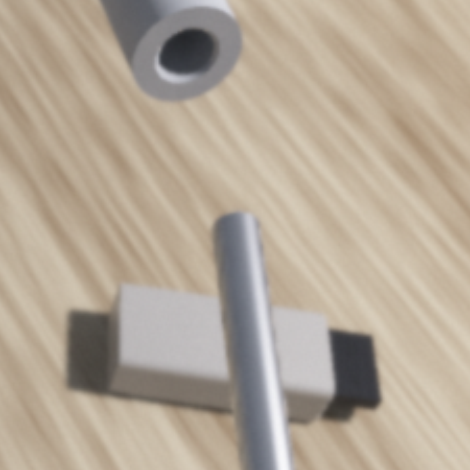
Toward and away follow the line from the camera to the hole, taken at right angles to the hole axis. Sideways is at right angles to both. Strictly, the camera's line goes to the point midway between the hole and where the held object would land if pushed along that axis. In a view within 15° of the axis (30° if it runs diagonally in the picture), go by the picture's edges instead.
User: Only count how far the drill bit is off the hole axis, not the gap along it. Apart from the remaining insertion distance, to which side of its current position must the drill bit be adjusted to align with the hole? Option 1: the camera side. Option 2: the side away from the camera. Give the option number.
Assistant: 1

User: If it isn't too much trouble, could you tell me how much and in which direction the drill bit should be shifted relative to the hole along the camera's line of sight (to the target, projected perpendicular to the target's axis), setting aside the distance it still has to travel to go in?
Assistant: 6 mm toward the camera

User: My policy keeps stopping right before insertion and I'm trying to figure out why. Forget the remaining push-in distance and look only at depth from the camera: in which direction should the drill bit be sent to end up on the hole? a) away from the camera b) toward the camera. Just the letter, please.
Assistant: b

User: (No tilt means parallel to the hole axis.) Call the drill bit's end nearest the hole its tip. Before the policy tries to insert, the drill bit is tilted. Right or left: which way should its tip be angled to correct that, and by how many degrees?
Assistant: Left, 14 degrees

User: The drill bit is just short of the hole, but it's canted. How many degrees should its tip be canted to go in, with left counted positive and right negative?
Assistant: +14°

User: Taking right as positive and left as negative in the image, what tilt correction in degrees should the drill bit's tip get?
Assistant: -14°

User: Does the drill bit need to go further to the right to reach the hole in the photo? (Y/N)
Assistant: Y

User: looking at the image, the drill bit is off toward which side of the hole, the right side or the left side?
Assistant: the left side
